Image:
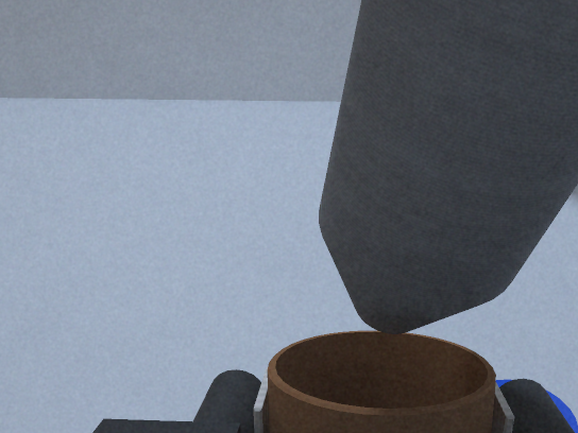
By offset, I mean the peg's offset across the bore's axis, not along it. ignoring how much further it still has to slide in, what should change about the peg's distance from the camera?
make it closer

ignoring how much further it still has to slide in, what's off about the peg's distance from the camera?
it's too far

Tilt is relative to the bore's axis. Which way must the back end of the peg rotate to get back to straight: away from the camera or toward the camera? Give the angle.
Away from the camera, 35.5°

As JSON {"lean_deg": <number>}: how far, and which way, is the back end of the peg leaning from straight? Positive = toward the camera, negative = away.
{"lean_deg": 35.5}

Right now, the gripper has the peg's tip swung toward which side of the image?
Left

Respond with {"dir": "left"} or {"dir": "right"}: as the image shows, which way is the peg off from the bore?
{"dir": "right"}

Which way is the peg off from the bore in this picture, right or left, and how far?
Right, 1.1 mm
